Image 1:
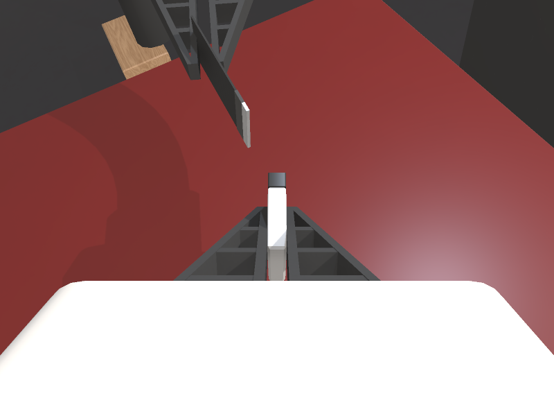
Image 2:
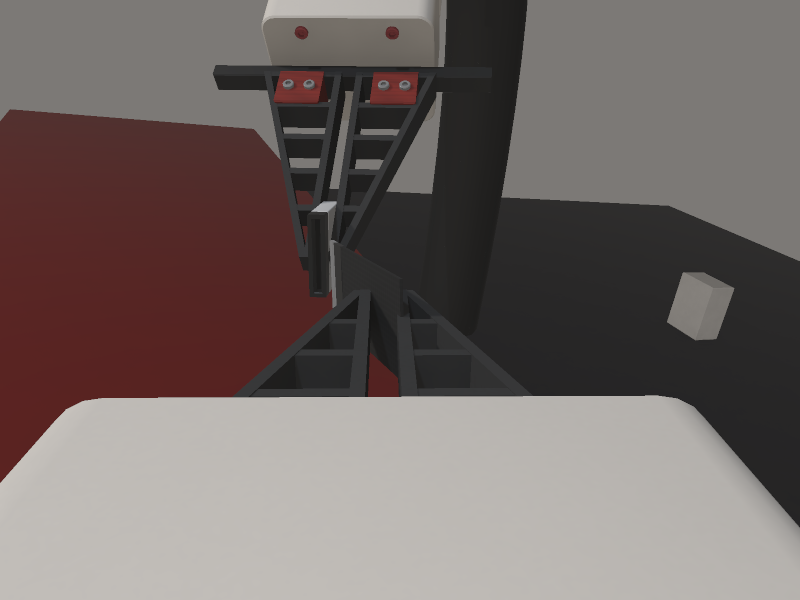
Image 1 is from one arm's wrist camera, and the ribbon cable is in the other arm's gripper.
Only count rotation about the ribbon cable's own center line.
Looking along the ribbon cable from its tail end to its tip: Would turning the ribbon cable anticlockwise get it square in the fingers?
no
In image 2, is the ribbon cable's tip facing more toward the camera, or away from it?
away
